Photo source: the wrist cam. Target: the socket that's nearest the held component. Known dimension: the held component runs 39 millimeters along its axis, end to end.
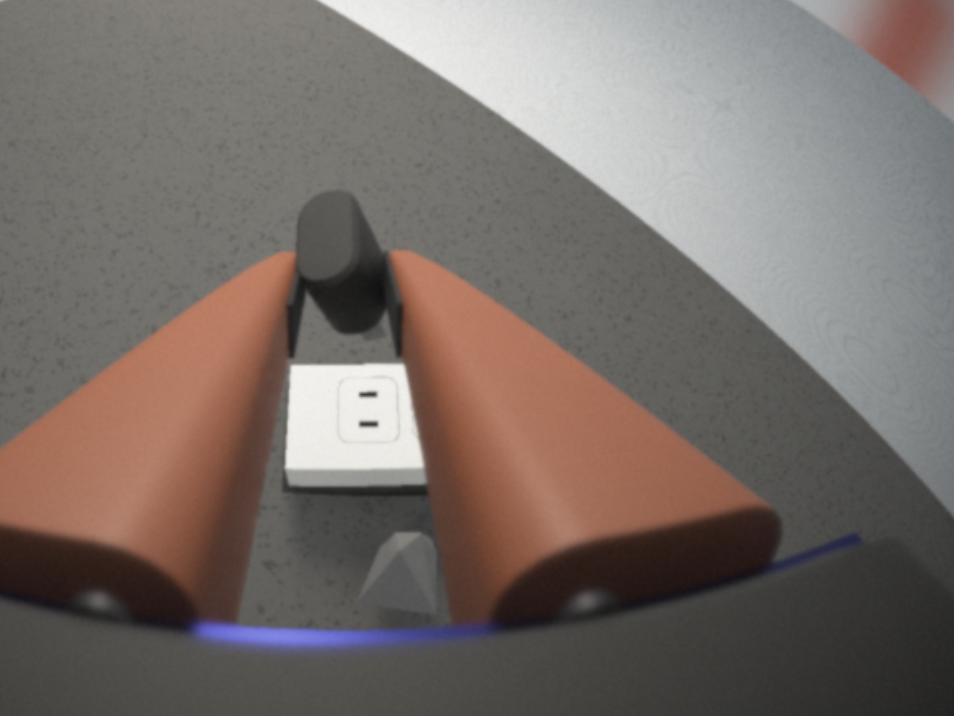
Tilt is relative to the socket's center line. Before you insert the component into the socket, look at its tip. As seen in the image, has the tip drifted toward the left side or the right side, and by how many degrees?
The right side, 19.3 degrees

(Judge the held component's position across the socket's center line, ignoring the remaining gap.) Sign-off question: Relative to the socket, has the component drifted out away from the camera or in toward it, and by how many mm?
In toward the camera, 5.0 mm

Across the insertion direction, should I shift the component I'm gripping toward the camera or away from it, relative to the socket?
I should shift it away from the camera.

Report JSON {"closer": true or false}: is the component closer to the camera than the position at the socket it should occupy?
{"closer": true}

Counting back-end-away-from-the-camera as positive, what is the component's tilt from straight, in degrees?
-3.2 degrees

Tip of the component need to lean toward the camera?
Yes

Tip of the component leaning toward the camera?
No
